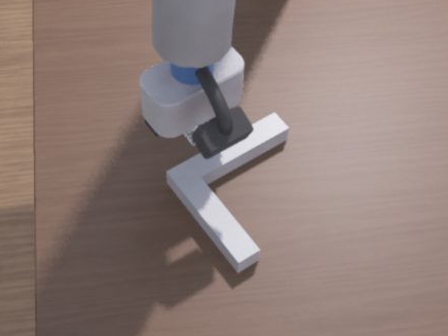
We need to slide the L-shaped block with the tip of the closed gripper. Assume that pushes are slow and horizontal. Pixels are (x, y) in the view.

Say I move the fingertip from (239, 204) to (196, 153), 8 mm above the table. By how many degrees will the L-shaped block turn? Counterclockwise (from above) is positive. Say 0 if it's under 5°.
0
